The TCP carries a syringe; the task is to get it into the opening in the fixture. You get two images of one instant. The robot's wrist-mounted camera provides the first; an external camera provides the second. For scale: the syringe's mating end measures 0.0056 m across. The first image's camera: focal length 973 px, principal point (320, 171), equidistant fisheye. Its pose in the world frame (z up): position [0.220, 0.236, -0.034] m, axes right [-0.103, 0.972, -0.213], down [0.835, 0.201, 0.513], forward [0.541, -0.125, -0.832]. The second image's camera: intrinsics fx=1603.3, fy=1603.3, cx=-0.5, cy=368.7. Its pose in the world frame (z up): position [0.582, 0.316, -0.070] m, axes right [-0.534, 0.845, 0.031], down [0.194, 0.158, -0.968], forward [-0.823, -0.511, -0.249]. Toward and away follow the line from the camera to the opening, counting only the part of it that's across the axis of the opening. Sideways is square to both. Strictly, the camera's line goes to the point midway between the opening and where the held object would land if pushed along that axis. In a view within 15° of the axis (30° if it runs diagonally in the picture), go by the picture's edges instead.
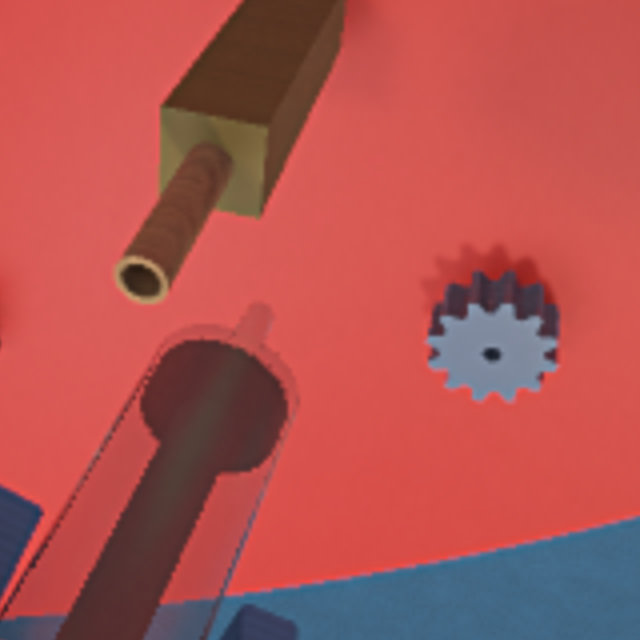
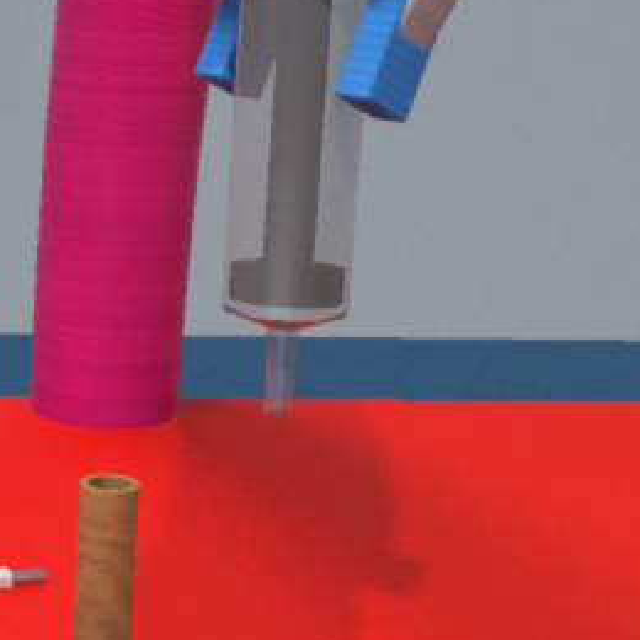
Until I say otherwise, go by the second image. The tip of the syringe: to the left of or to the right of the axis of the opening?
Right

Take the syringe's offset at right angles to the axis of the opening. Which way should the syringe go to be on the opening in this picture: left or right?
left

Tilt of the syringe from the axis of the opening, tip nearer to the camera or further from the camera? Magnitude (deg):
Nearer, 4°

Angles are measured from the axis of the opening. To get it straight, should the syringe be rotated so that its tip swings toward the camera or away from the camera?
Away from the camera
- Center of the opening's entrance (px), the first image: (140, 280)
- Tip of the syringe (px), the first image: (261, 313)
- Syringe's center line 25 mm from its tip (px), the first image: (210, 416)
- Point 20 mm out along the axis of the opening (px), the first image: (99, 351)
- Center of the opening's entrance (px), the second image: (109, 483)
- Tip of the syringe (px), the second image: (277, 412)
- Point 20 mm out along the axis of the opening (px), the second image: (115, 377)
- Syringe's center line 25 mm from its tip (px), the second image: (287, 272)
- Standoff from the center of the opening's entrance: 15.2 mm
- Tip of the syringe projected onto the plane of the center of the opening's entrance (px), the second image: (271, 493)
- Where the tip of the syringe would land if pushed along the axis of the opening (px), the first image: (284, 256)

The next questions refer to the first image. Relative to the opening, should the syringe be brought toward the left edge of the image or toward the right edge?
It should be brought toward the left edge.

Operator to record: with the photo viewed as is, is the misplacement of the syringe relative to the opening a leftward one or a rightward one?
Rightward

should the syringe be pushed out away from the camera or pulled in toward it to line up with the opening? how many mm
pushed out away from the camera, 20.6 mm
